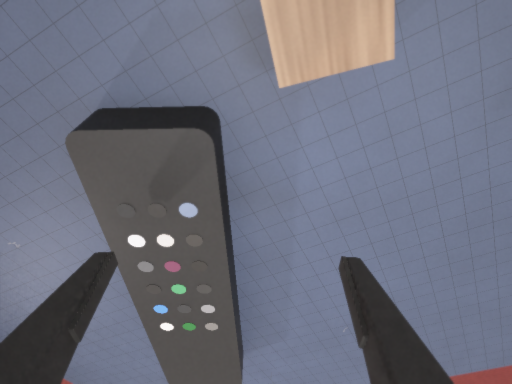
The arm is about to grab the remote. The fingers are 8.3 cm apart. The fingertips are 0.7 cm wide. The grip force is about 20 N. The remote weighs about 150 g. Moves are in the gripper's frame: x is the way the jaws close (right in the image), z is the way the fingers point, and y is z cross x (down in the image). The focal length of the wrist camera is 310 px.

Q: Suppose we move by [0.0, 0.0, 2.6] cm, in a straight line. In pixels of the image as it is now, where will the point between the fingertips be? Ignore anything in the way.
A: [233, 215]

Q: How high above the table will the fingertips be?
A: 0.7 cm

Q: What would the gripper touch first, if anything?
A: The remote

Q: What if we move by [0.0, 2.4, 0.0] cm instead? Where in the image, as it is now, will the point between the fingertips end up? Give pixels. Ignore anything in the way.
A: [230, 298]

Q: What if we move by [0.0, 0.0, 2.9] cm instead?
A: [233, 209]

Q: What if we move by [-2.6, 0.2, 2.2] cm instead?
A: [173, 223]

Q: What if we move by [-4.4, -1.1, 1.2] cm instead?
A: [115, 215]

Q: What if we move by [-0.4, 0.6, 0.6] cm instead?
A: [219, 258]

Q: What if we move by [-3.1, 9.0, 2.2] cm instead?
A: [184, 332]

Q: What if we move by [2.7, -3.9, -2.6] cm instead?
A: [327, 232]
